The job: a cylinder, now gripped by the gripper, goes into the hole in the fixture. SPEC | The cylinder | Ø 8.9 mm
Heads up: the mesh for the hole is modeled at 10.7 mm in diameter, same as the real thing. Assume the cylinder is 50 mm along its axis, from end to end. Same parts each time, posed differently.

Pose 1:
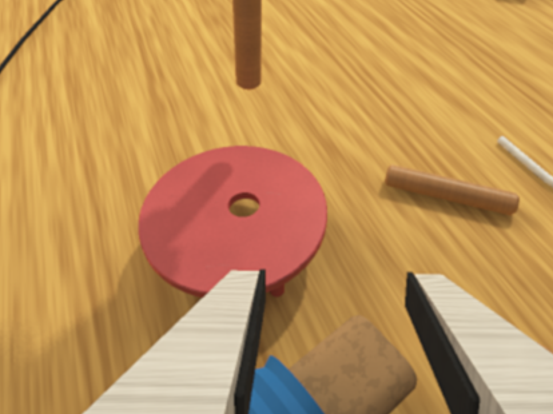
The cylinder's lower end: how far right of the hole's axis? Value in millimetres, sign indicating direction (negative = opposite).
6
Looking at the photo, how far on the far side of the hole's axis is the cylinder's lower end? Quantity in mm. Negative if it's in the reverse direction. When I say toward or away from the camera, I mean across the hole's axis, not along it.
33
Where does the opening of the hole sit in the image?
(243, 204)
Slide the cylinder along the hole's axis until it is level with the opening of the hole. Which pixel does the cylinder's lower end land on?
(253, 136)
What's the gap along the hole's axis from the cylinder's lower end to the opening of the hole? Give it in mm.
24 mm

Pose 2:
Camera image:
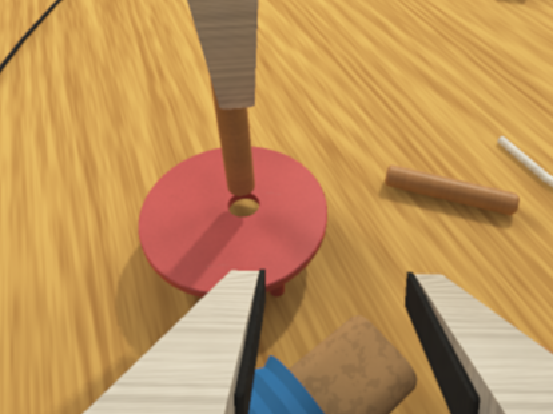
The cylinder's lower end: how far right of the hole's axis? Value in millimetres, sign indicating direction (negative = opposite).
0
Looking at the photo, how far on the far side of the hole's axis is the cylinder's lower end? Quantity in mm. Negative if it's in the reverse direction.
0
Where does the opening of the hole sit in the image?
(243, 204)
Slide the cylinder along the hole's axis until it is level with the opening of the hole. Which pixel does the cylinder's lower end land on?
(243, 204)
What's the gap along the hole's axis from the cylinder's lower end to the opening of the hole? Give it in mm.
8 mm

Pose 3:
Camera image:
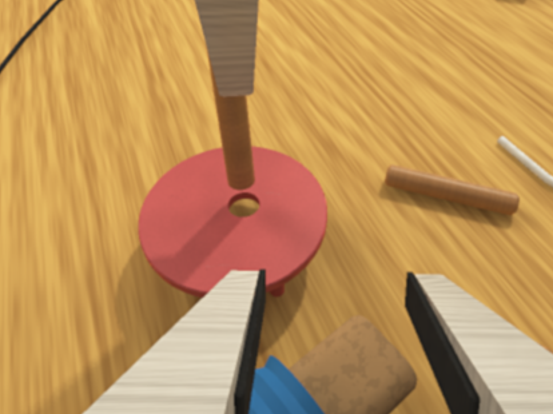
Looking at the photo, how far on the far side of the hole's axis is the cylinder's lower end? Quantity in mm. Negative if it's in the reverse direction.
2
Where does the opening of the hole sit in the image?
(243, 204)
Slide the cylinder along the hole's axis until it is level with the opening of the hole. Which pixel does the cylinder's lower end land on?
(243, 199)
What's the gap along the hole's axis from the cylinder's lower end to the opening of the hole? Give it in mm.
8 mm

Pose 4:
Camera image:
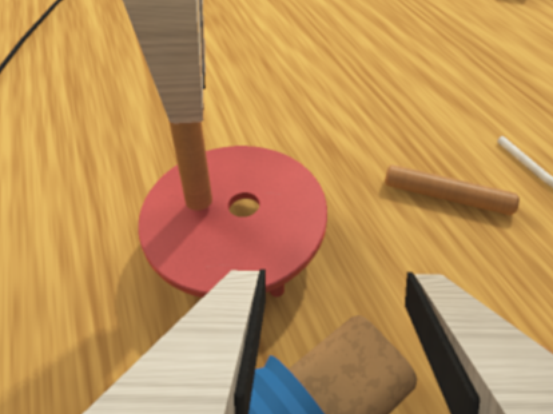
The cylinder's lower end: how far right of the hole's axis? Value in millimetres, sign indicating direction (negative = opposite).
-14
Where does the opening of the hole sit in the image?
(243, 204)
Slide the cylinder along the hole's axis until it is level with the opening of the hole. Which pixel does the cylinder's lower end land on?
(200, 206)
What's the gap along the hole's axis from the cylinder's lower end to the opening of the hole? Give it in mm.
2 mm

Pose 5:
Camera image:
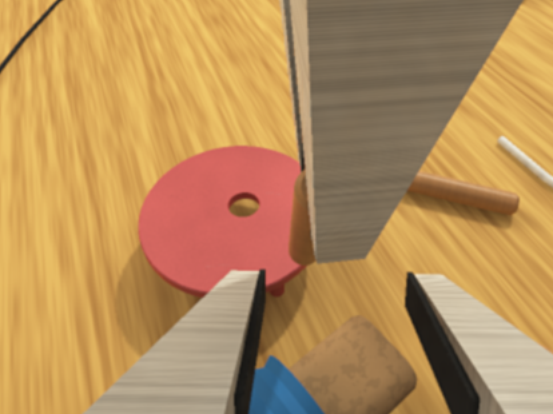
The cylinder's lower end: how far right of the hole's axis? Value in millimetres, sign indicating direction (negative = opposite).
17
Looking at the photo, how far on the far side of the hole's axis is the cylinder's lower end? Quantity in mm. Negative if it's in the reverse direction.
-29
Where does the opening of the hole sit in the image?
(243, 204)
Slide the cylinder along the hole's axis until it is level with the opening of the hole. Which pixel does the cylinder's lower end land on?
(303, 276)
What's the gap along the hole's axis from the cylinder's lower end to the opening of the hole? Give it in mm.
14 mm

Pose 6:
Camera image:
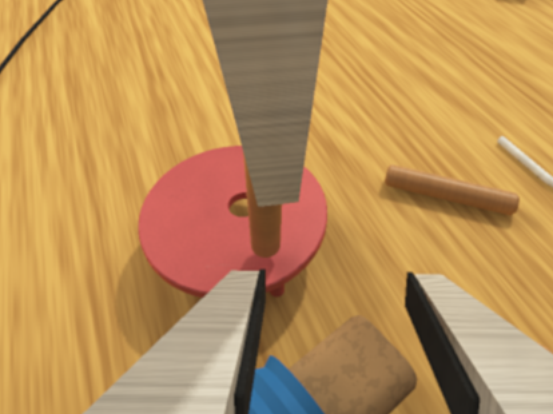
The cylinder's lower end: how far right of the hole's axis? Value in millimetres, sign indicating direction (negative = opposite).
5
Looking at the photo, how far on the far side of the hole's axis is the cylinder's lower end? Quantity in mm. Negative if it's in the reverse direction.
-20
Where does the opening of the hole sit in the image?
(243, 204)
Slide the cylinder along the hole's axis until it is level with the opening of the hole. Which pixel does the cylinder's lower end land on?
(266, 253)
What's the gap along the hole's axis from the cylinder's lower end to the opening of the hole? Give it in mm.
4 mm

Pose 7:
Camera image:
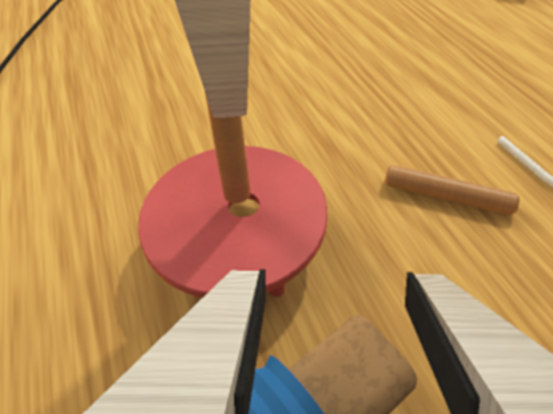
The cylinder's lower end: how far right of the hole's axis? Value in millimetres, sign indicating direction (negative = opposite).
-2
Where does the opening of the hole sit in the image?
(243, 204)
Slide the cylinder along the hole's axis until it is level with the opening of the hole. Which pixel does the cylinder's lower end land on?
(238, 204)
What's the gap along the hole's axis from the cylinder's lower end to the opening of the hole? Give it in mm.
5 mm

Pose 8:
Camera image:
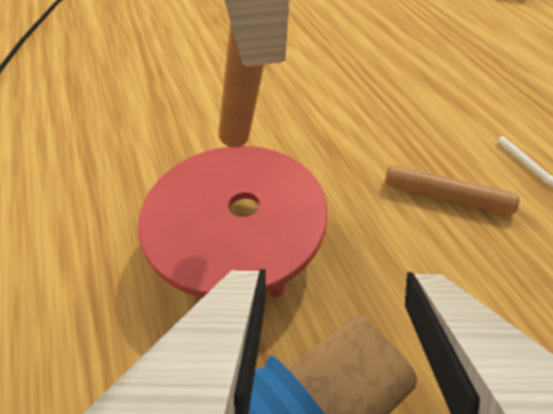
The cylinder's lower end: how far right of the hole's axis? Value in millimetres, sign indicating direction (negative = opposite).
0
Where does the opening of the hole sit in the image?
(243, 204)
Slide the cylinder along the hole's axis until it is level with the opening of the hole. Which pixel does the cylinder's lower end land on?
(242, 204)
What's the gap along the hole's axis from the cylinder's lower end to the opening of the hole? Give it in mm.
31 mm
